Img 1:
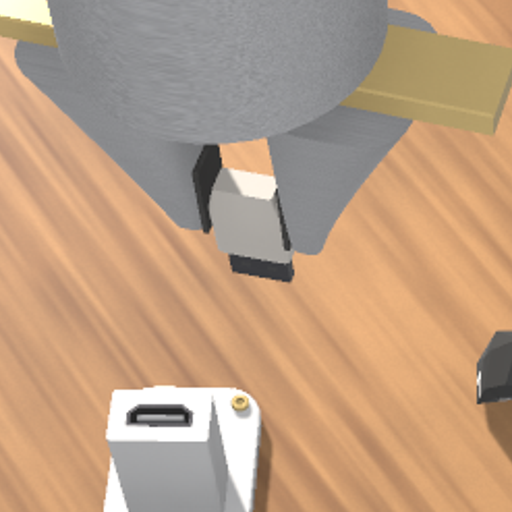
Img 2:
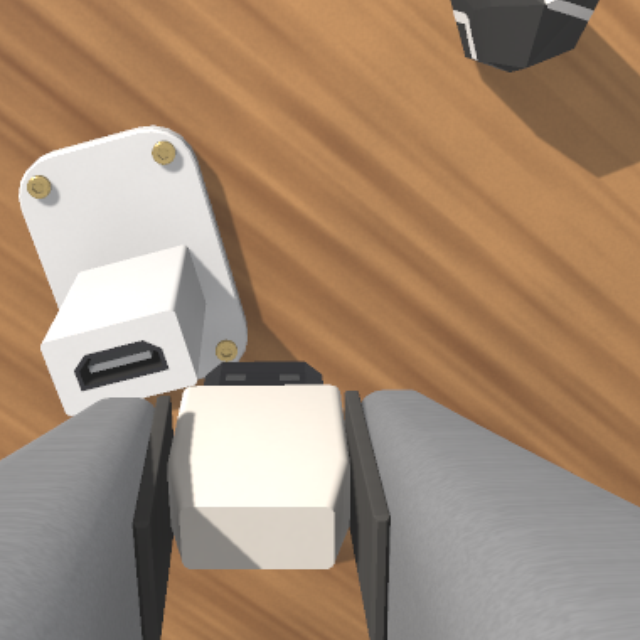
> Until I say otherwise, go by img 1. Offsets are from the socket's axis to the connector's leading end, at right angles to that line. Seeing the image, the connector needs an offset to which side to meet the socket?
The left
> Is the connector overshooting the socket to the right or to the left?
right
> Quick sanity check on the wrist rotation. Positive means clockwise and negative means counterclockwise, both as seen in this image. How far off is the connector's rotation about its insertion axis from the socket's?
14°
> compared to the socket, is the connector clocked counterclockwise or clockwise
clockwise
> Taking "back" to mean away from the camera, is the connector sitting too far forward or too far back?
too far back
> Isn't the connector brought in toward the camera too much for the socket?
No
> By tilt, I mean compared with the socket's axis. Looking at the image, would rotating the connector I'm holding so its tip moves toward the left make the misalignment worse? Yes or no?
No
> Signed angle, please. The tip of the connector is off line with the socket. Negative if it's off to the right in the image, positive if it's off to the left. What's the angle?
-2°
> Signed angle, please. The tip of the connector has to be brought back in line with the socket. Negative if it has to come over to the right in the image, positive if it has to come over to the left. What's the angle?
2°
